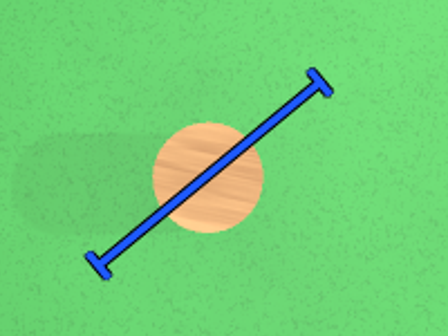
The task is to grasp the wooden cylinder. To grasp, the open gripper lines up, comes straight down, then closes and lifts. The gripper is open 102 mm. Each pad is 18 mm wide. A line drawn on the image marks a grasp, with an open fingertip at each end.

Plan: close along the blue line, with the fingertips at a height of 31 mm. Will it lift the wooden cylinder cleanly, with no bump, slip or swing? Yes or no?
Yes
